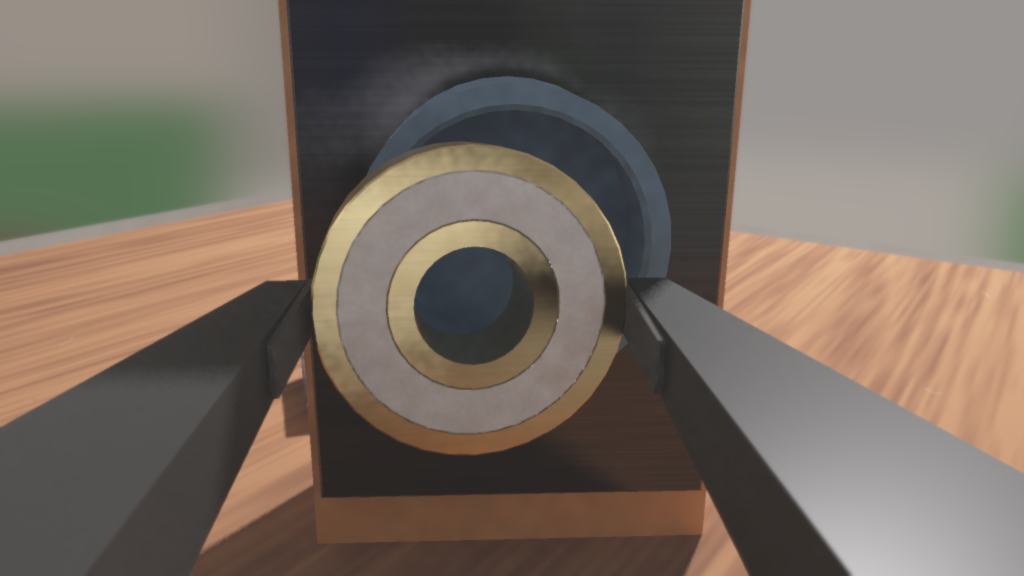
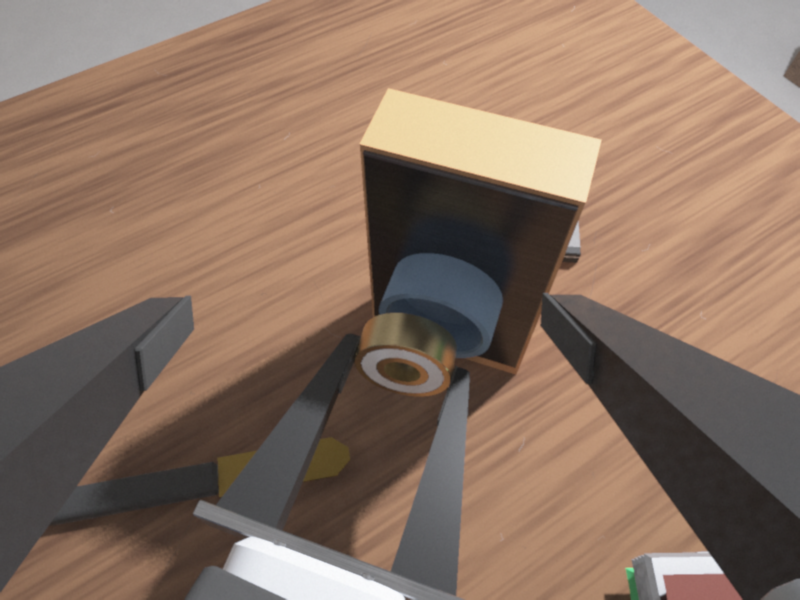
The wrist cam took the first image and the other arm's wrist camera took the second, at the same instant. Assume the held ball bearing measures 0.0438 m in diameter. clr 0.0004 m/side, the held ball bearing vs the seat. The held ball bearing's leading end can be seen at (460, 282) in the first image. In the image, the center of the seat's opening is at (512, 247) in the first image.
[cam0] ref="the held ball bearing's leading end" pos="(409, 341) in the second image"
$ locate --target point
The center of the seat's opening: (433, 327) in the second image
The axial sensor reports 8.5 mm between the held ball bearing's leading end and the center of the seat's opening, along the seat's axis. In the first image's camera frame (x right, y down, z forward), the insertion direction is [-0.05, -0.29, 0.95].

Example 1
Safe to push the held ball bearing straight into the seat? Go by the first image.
No. Swing the held ball bearing's tail end 7 degrees to the left and 5 degrees away from the viewer, pivoting on its leading end. Move the held ball bearing 8.9 mm to the right and 2.8 mm toward the viewer. Then push it straight in.

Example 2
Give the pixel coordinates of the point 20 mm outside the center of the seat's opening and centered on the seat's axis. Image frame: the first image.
(520, 282)

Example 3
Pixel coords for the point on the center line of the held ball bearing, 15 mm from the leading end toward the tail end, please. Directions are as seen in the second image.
(402, 369)

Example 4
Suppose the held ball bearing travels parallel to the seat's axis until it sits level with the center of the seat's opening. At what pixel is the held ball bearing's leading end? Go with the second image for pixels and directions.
(415, 325)

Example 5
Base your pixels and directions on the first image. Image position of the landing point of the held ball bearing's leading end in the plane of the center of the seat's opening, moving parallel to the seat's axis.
(461, 268)

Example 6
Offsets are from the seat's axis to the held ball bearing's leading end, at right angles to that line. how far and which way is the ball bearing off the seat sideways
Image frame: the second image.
8.1 mm left

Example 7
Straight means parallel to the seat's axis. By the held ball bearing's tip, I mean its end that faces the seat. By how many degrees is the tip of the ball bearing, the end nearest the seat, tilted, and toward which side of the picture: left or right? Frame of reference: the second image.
6° to the left
